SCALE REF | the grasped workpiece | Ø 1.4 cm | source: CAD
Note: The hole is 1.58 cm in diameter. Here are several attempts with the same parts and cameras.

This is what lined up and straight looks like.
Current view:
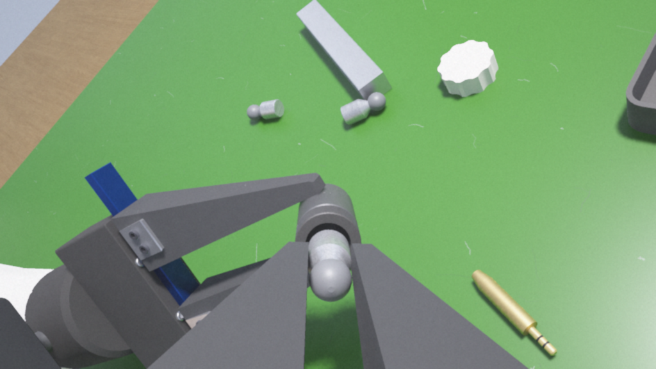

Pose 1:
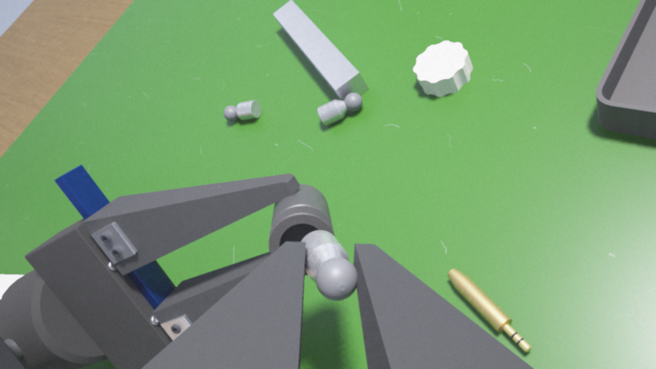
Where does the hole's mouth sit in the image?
[302, 245]

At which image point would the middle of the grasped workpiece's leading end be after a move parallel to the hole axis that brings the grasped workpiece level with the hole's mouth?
[317, 245]

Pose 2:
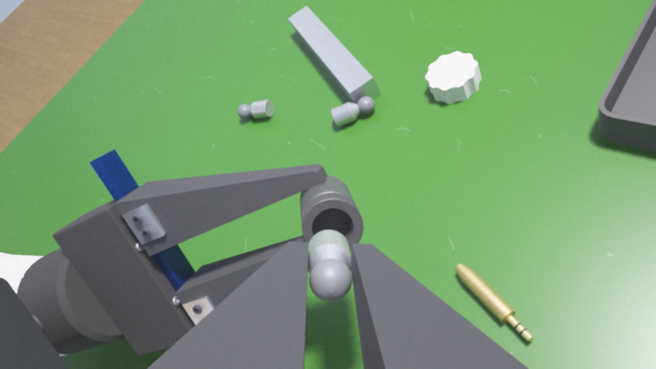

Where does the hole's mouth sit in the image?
[332, 228]

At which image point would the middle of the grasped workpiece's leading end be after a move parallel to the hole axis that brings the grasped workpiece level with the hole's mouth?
[324, 231]

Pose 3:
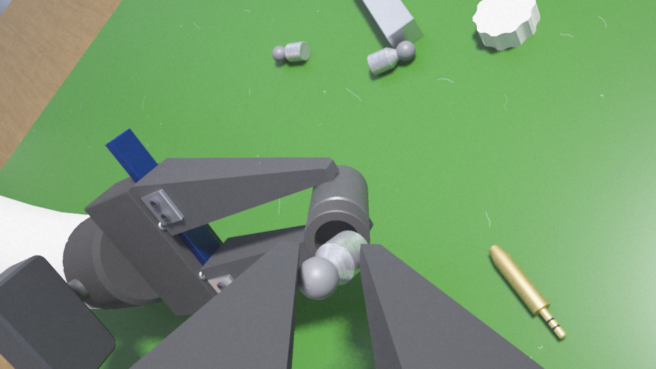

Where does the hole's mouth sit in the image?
[336, 240]

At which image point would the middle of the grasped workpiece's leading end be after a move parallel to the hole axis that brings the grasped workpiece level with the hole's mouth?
[351, 241]

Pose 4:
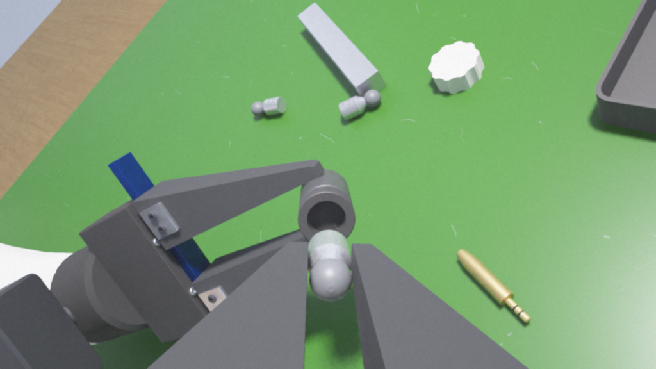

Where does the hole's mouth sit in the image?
[326, 219]

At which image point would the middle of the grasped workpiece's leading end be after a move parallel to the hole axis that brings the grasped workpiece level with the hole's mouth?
[326, 219]

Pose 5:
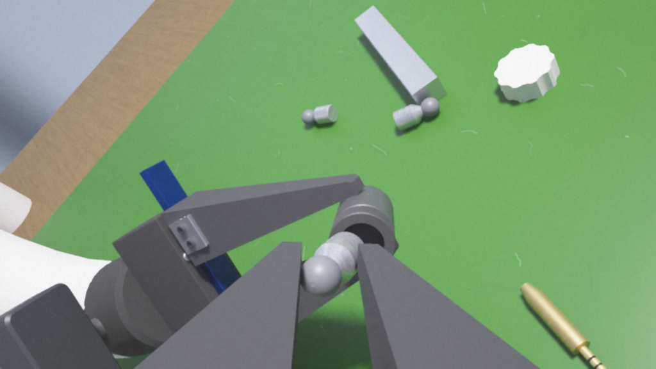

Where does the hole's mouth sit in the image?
[361, 245]

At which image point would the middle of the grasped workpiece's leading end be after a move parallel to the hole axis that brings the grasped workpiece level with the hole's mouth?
[347, 247]
